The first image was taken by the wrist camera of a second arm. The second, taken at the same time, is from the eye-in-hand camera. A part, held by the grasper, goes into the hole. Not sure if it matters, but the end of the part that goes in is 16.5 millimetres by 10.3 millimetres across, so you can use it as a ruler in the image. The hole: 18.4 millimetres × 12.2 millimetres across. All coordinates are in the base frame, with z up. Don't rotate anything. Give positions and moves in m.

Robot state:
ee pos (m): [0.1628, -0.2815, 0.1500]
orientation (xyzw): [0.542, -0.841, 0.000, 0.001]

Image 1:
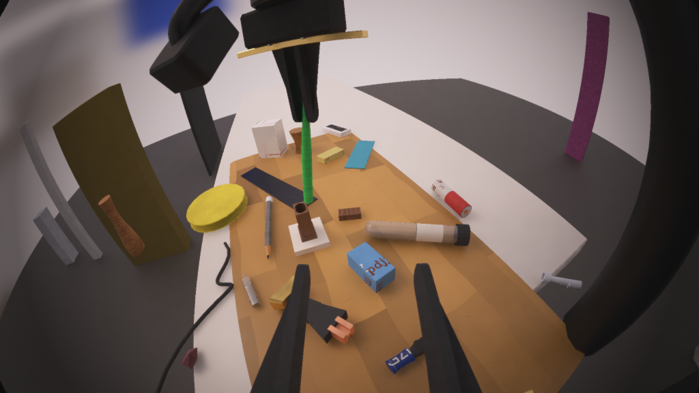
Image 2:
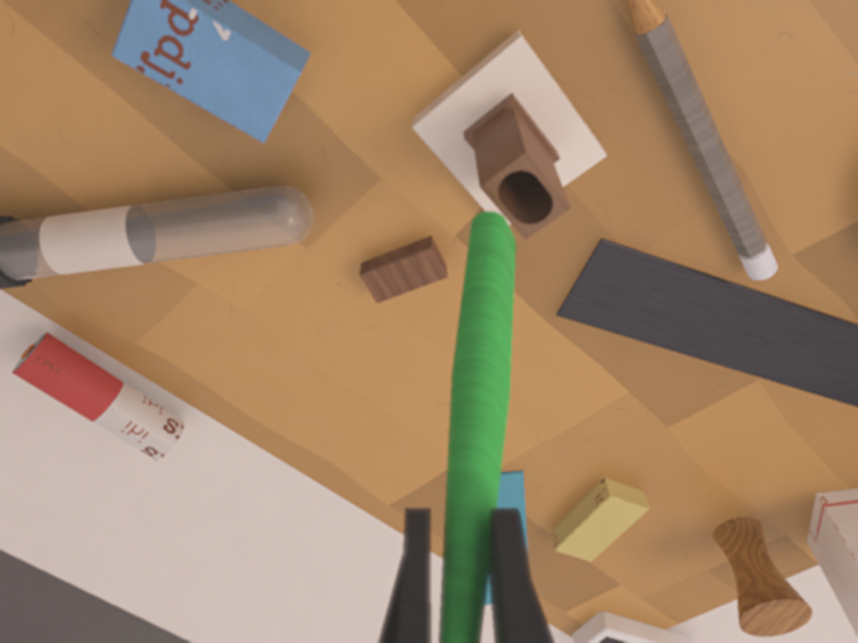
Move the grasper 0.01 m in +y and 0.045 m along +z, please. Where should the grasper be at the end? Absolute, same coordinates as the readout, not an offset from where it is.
[0.1628, -0.2715, 0.1950]
